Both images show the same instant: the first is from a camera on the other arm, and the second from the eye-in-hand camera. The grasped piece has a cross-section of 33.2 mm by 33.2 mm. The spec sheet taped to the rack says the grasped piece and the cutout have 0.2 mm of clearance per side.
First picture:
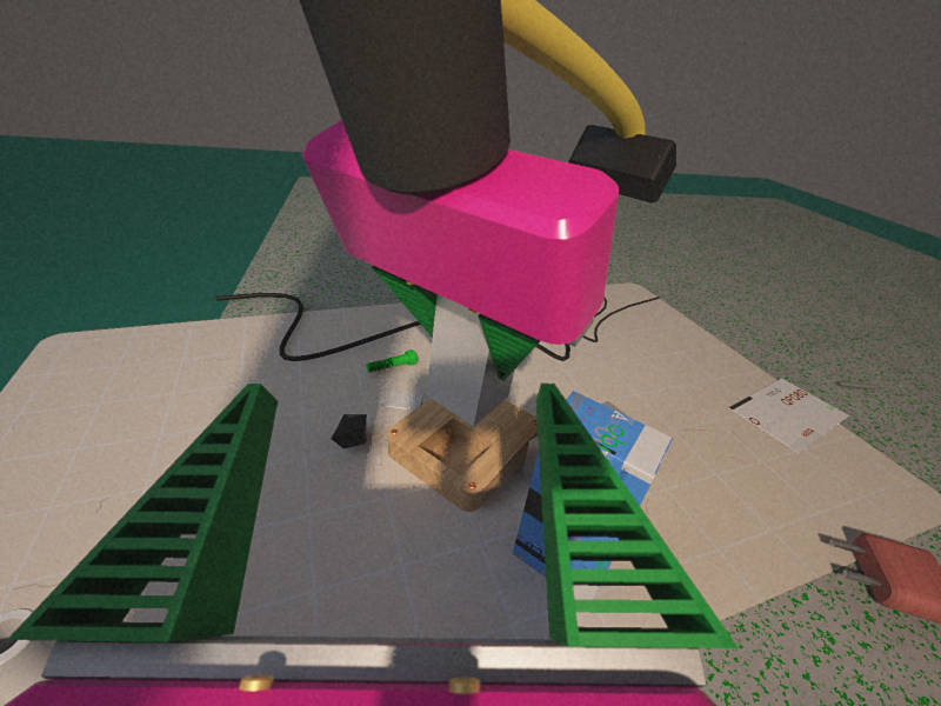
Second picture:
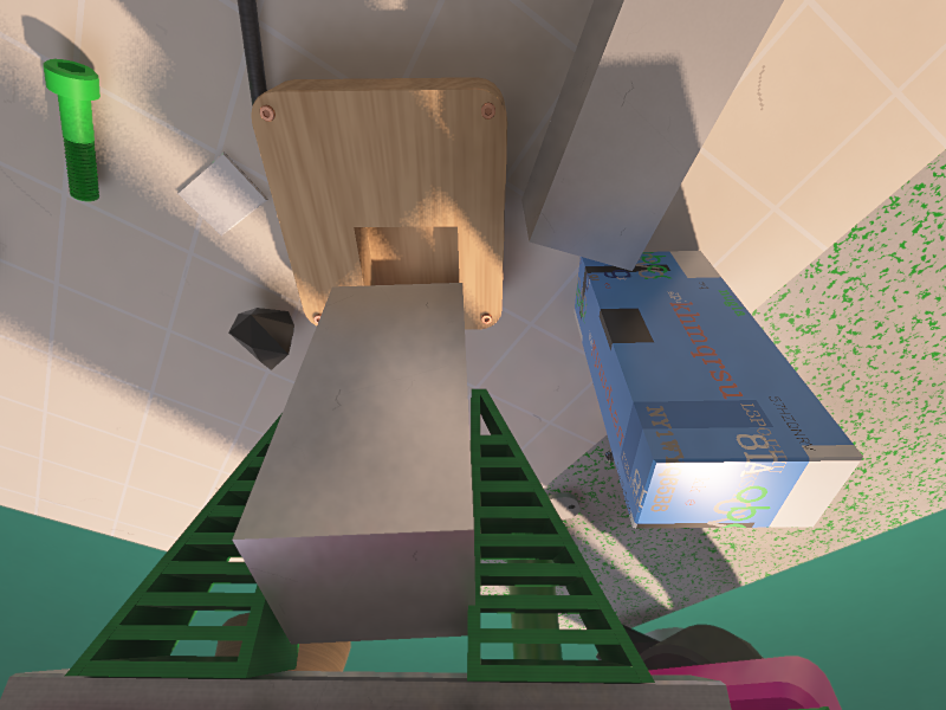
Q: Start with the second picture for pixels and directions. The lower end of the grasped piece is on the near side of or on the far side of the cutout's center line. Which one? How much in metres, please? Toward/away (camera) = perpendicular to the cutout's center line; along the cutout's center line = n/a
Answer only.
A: 0.0026 m to the near side

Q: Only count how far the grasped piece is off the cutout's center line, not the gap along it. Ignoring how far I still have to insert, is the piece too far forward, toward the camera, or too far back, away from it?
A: It's too far forward.

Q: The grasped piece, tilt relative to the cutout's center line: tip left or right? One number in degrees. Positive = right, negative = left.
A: -2.5

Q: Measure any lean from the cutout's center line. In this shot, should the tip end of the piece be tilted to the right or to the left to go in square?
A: It should be tilted to the right.

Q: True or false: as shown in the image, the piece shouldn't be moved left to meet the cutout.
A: False

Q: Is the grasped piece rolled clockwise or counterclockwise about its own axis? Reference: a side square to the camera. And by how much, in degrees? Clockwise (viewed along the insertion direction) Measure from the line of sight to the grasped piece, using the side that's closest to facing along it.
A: 11.7° counterclockwise
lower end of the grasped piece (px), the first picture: (467, 396)
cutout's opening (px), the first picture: (456, 444)
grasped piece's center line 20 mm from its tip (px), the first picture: (473, 368)
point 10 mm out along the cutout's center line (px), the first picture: (457, 432)
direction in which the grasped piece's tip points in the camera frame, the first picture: [-0.14, 0.80, 0.58]
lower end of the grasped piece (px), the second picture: (404, 337)
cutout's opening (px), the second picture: (410, 273)
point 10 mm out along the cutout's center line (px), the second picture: (406, 288)
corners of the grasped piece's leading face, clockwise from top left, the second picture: (332, 286), (462, 282), (465, 381), (353, 385)
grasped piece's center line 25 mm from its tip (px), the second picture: (396, 399)
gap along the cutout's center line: 0.0398 m
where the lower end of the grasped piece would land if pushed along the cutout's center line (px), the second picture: (418, 268)
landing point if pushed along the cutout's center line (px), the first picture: (462, 445)

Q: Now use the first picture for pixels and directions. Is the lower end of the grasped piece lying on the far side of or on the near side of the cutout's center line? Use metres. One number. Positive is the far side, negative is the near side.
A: -0.0002
